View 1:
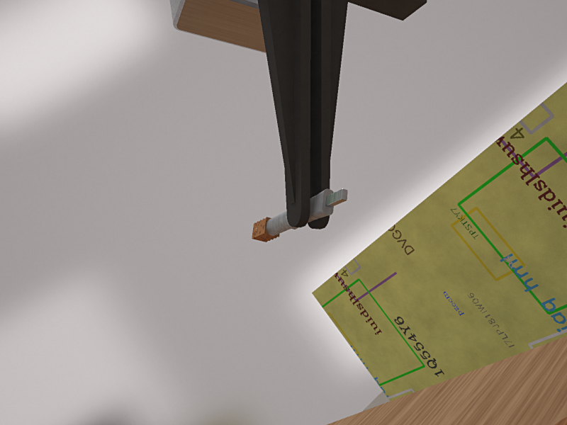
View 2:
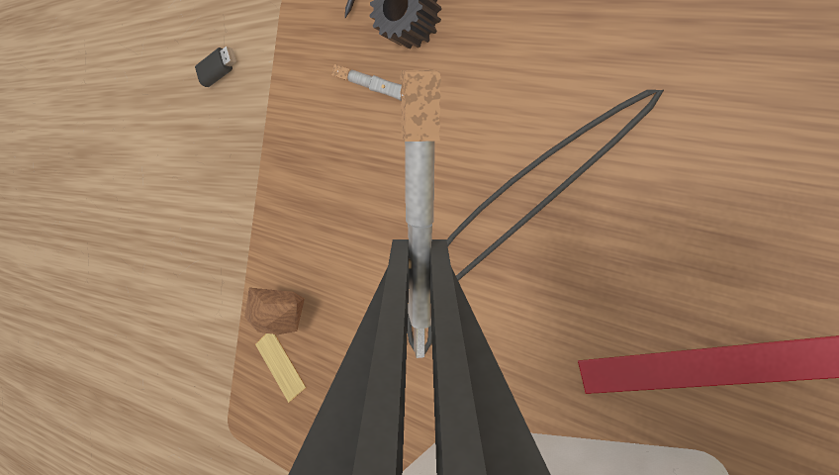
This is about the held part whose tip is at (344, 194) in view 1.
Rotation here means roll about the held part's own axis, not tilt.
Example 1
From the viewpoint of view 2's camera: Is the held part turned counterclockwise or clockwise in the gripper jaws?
counterclockwise
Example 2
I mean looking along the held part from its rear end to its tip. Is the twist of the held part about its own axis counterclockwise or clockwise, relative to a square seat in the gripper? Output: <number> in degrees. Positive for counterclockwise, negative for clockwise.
9.3
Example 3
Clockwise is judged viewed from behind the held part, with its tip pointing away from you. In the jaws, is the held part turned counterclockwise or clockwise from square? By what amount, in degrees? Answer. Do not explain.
counterclockwise, 9.3 deg
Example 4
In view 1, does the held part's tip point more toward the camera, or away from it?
toward
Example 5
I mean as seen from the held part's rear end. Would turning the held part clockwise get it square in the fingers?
yes
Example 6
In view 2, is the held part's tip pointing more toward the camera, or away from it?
away
